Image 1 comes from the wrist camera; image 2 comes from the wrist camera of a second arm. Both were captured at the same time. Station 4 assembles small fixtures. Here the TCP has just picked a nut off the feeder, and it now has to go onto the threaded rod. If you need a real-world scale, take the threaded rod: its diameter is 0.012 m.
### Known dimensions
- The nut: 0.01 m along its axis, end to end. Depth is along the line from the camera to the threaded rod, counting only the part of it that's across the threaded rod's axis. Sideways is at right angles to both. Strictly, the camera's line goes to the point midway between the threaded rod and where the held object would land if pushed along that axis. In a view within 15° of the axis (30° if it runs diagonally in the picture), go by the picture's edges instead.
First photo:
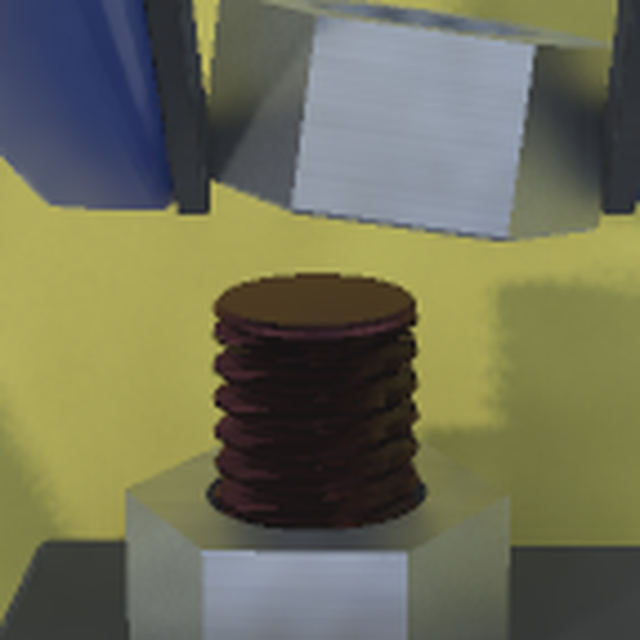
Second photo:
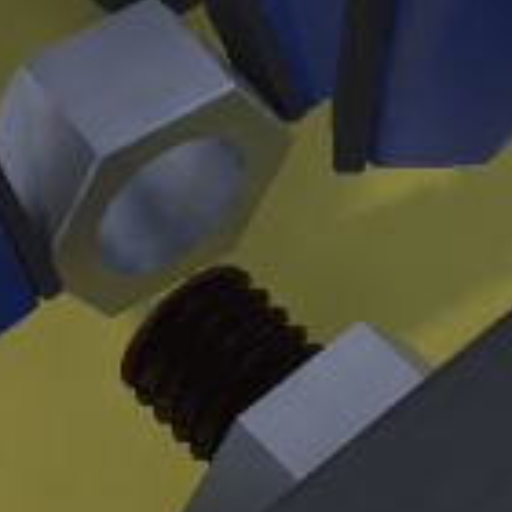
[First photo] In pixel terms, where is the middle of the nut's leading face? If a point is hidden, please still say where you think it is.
[397, 204]
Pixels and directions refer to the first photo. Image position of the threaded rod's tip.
[315, 298]
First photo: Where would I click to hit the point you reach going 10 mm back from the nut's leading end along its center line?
[423, 22]
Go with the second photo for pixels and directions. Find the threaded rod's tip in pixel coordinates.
[178, 323]
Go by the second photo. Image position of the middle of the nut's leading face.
[171, 206]
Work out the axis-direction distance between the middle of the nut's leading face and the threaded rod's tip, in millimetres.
6.2 mm
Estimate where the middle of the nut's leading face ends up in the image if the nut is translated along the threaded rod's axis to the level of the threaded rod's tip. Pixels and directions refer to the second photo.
[230, 263]
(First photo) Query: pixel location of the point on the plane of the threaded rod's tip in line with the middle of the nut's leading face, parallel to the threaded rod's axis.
[397, 313]
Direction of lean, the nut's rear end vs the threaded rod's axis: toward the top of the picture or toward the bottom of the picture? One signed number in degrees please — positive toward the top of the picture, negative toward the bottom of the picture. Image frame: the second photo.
5
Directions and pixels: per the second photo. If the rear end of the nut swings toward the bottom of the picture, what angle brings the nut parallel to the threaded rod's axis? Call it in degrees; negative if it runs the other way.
5
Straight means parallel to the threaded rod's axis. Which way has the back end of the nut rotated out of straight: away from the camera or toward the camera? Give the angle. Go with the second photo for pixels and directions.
Away from the camera, 9°
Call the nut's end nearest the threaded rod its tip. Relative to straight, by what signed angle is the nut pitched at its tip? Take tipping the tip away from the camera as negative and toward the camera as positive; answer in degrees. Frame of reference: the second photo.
+9°
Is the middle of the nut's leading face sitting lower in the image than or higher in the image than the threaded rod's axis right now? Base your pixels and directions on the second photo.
higher
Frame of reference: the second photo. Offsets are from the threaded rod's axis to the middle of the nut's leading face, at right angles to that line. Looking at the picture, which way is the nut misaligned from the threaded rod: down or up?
Up
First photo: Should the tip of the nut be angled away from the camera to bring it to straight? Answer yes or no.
yes
